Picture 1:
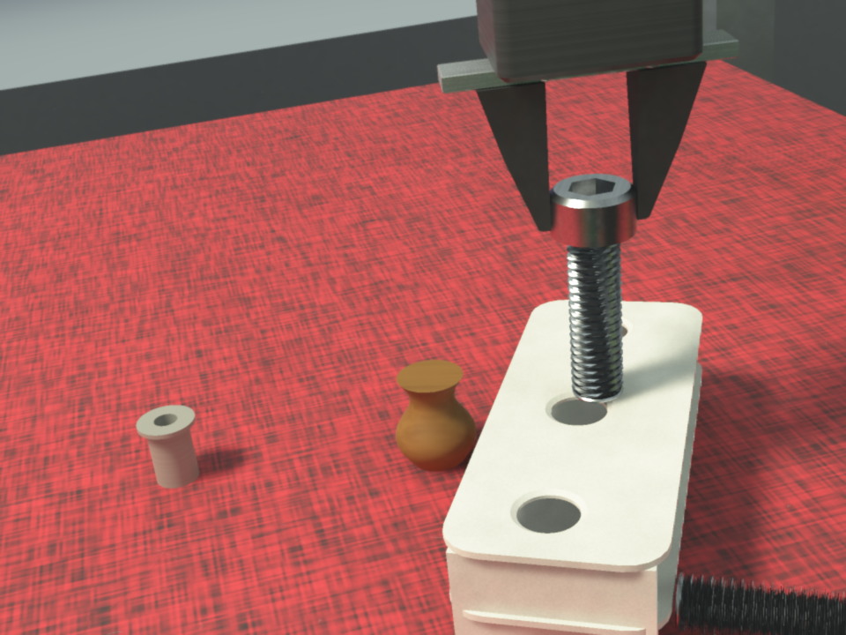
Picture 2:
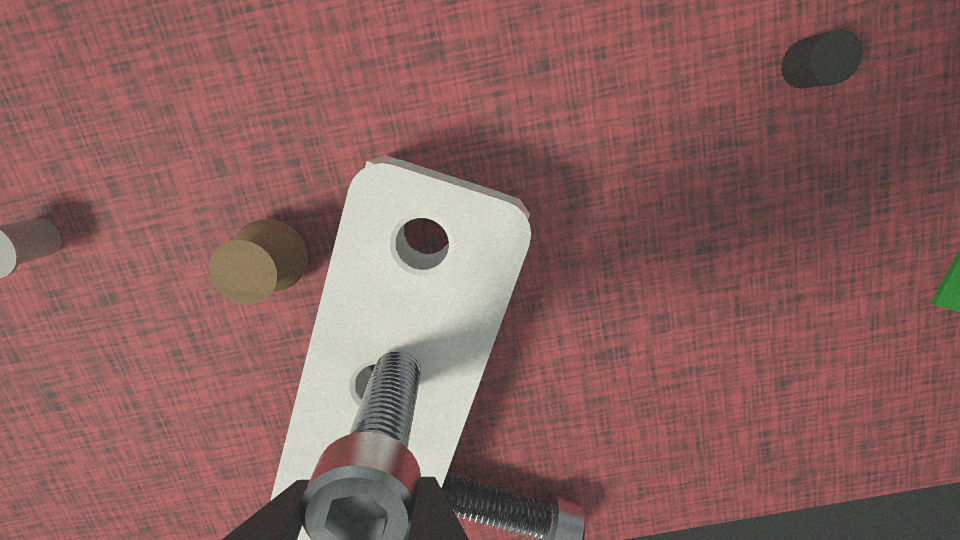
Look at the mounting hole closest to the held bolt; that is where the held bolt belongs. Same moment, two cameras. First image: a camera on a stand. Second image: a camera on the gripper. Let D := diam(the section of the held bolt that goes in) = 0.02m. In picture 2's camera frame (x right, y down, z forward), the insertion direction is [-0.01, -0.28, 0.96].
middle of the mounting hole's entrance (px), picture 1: [578, 407]
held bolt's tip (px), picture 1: [597, 391]
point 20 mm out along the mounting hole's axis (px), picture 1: [576, 361]
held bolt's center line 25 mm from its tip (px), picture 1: [596, 333]
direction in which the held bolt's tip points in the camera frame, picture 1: [0.09, 0.89, 0.44]
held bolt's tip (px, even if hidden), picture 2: [397, 370]
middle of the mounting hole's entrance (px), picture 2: [378, 387]
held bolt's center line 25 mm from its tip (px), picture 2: [389, 402]
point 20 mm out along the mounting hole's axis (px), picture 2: [369, 413]
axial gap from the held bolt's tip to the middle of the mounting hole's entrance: 1.2 mm
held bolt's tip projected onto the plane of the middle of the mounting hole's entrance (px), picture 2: [398, 369]
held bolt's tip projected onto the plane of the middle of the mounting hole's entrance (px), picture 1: [597, 394]
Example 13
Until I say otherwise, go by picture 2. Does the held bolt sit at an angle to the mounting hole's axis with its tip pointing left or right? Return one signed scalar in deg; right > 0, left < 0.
-1
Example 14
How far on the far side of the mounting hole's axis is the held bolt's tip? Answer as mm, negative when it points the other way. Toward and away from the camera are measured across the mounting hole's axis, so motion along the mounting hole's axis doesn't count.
-11.1
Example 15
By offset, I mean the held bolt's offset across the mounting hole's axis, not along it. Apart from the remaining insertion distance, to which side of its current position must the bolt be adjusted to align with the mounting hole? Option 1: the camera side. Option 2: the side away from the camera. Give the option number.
2
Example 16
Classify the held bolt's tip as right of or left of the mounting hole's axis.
right
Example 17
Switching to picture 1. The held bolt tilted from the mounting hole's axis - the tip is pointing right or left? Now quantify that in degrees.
1° left
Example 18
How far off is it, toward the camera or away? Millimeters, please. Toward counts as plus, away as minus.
-9.9 mm
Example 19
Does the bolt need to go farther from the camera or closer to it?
Closer to the camera, by 9.9 mm.
